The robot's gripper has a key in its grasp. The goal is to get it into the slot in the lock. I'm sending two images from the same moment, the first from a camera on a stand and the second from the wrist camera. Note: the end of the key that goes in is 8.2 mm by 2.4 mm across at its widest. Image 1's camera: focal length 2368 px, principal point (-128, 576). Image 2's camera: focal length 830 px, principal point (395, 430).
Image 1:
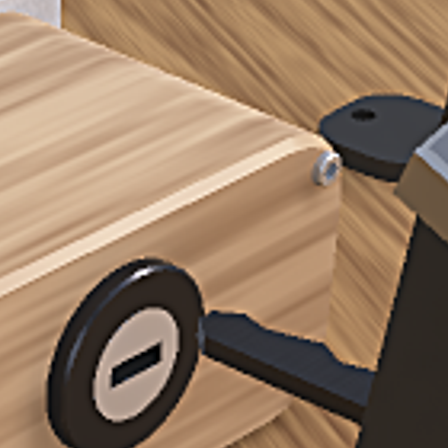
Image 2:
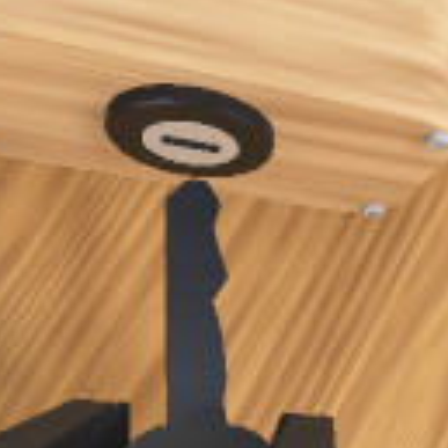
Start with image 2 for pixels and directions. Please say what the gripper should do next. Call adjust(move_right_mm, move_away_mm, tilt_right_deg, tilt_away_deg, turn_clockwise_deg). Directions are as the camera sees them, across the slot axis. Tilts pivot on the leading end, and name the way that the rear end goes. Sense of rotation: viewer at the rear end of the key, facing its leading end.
adjust(-1.0, 9.8, -4, 0, -3)
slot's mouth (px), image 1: (136, 364)
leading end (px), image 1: (204, 323)
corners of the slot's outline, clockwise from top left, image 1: (111, 368), (162, 340), (161, 361), (110, 389)
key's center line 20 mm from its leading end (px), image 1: (353, 388)
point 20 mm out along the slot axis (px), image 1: (267, 433)
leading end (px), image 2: (195, 182)
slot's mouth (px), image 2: (190, 144)
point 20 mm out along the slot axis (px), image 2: (183, 273)
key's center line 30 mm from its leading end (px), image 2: (198, 399)
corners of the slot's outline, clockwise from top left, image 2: (161, 134), (221, 145), (218, 153), (160, 142)
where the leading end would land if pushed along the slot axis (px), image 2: (199, 114)
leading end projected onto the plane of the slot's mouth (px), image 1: (139, 291)
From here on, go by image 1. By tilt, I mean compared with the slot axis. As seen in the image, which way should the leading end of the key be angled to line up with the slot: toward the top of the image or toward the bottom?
top
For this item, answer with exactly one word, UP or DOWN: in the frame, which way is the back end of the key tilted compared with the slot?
UP
